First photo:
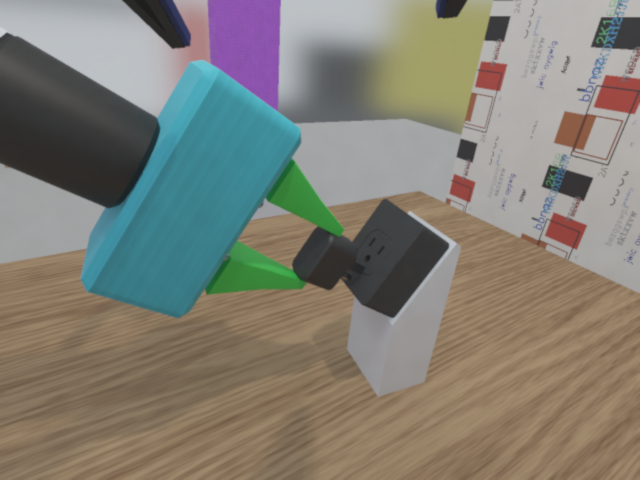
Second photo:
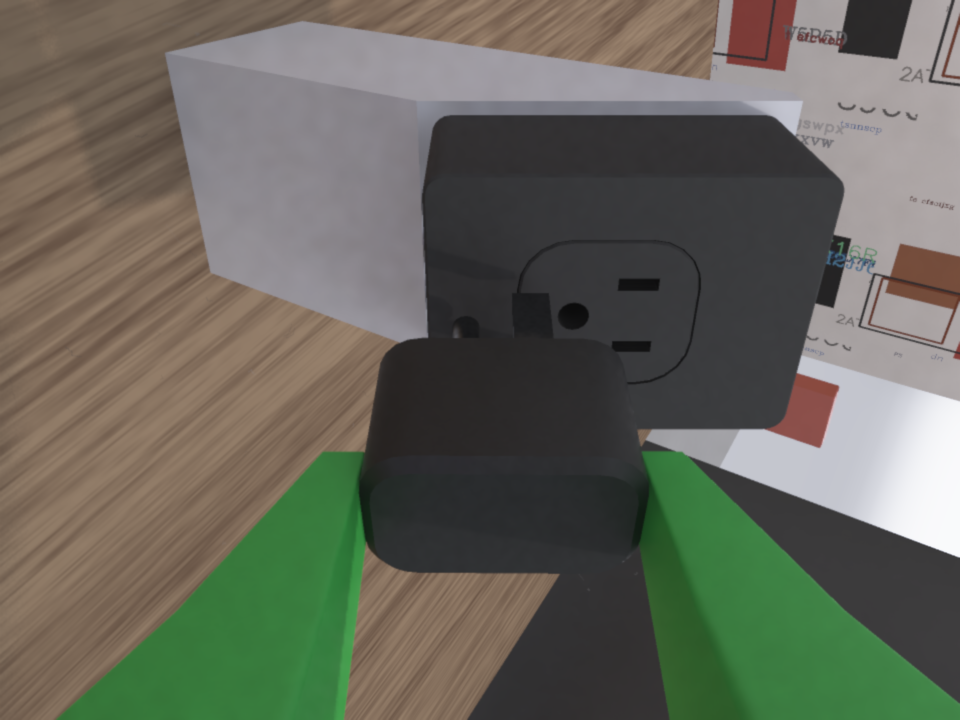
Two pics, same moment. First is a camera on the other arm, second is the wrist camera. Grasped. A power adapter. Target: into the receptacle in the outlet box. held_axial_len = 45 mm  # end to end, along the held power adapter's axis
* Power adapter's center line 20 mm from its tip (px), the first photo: [335, 263]
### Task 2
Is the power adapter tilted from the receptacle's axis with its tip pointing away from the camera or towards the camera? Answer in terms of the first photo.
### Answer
Away
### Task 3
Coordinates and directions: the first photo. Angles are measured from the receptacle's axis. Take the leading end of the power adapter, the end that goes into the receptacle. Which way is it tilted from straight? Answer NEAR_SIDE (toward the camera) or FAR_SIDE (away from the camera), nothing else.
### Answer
FAR_SIDE
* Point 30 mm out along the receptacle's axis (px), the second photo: [633, 419]
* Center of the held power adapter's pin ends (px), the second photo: [499, 325]
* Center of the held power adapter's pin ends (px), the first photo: [354, 271]
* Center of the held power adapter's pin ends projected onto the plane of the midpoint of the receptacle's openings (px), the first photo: [357, 272]
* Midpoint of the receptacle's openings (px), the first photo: [372, 251]
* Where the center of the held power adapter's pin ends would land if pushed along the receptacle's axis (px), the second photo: [499, 317]
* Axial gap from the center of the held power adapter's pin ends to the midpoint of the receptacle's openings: 2.8 mm
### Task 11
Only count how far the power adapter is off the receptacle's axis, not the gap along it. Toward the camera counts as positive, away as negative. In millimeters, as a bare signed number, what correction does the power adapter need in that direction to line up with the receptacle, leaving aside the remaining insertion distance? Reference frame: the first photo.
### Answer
3.9
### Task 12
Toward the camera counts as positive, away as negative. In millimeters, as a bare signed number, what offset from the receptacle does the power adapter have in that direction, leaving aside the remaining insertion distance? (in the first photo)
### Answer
-3.9
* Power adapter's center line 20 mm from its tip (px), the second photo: [500, 400]
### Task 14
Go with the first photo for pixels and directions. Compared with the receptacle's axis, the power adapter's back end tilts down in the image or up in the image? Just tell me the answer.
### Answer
Down
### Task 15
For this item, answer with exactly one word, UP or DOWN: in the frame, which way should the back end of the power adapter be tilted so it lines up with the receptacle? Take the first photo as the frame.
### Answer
UP
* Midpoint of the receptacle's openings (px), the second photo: [606, 316]
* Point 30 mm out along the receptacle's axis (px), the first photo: [343, 235]
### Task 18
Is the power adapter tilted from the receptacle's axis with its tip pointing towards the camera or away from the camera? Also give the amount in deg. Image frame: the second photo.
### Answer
5° towards
